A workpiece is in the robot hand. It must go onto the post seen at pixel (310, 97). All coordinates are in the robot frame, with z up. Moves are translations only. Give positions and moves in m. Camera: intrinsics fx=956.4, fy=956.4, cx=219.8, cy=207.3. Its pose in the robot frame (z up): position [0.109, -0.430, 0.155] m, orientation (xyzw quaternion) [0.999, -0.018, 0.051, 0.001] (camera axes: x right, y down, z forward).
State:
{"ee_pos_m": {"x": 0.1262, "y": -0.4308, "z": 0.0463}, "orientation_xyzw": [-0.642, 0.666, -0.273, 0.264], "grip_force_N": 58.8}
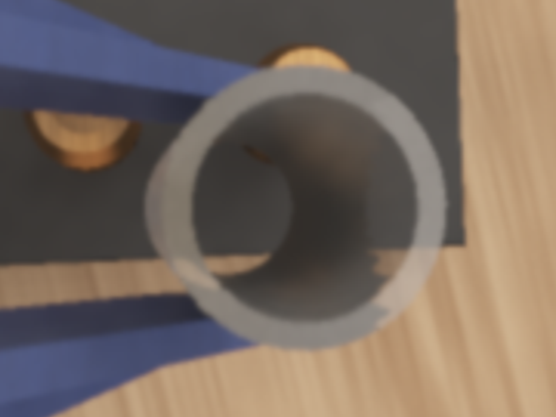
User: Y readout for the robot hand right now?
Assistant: -0.4308
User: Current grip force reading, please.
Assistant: 58.8 N
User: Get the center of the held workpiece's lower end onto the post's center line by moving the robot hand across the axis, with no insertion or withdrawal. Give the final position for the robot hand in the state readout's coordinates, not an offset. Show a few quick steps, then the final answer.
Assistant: Now at {"x": 0.1262, "y": -0.4308, "z": 0.0463}
Move by {"x": 0.0114, "y": 0.0135, "z": 0.0000}
x: 0.1262 + 0.0114 = 0.1376
y: -0.4308 + 0.0135 = -0.4173
z: 0.0463 + 0.0000 = 0.0463
Answer: {"x": 0.1376, "y": -0.4173, "z": 0.0463}
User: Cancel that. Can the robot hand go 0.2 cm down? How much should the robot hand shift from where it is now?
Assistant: {"x": 0.0000, "y": 0.0000, "z": -0.0020}
